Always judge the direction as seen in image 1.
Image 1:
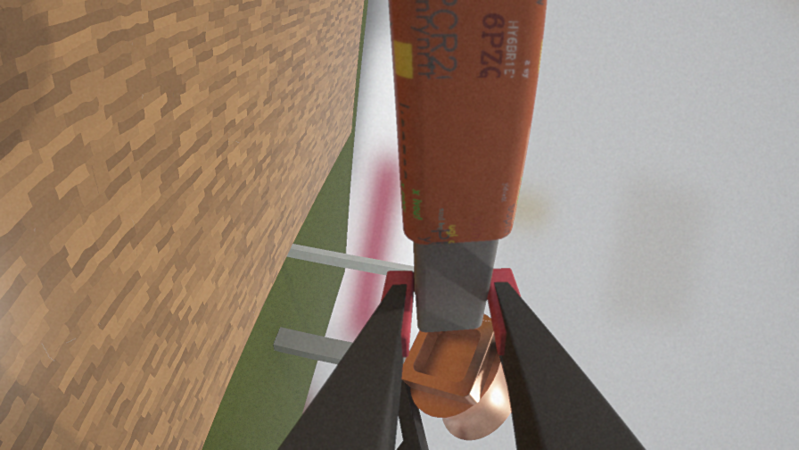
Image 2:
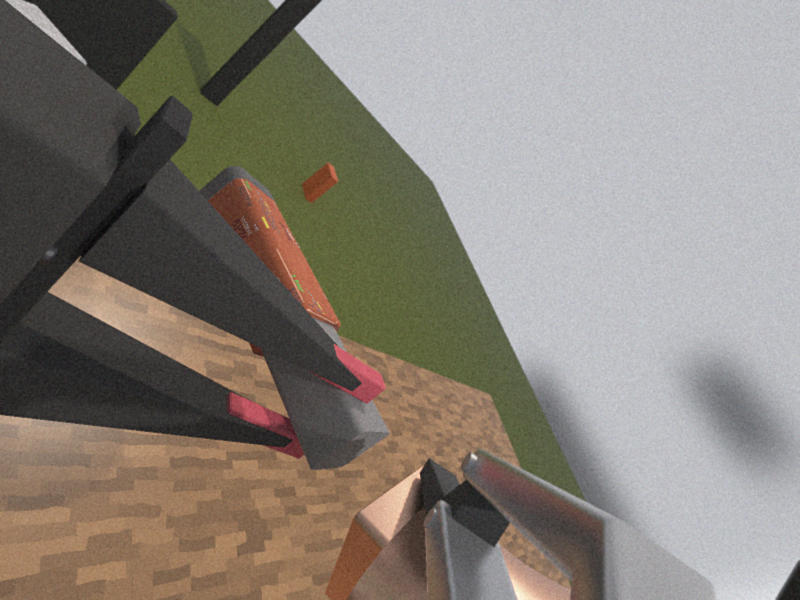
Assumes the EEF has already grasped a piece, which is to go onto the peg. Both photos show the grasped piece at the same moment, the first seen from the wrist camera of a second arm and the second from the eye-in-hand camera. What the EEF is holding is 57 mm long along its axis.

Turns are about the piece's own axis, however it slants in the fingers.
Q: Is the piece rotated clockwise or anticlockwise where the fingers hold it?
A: clockwise
